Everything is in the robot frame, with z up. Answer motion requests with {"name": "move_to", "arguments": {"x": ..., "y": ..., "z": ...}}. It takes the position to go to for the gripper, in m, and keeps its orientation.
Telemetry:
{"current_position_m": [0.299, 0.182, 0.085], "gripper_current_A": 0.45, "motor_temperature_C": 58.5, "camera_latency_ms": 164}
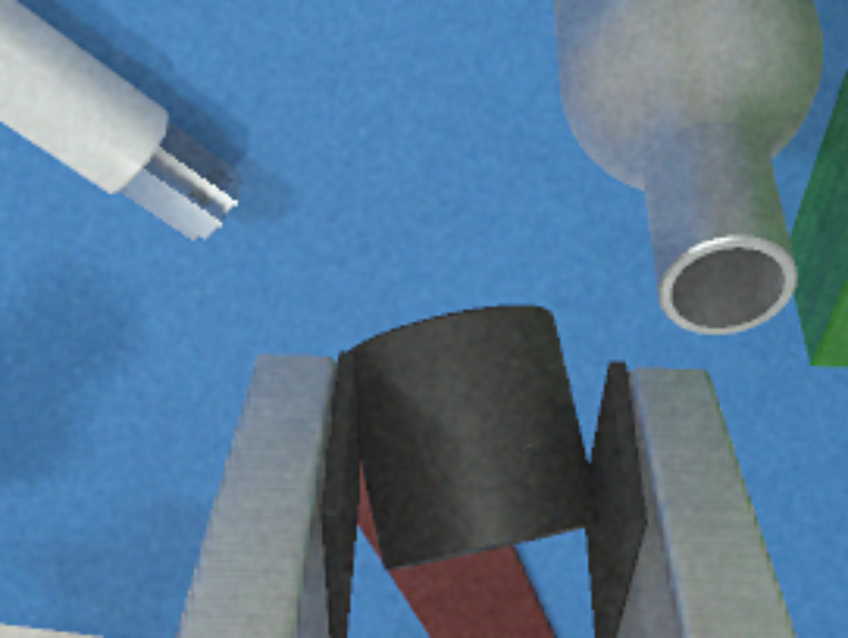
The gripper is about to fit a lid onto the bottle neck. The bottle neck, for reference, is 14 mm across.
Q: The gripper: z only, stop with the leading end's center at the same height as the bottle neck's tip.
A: {"name": "move_to", "arguments": {"x": 0.299, "y": 0.182, "z": 0.068}}
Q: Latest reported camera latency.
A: 164 ms
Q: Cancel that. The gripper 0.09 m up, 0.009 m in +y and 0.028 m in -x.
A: {"name": "move_to", "arguments": {"x": 0.271, "y": 0.191, "z": 0.175}}
